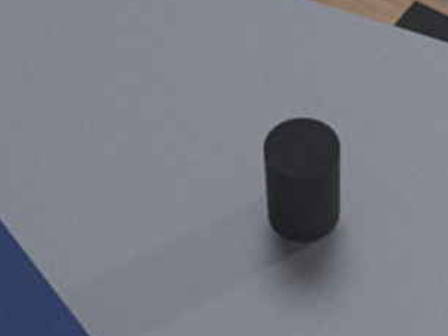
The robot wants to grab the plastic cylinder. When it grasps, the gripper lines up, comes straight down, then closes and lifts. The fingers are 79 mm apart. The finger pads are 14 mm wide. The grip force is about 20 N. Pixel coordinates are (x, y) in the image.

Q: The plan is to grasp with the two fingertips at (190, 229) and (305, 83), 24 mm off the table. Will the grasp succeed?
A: No.
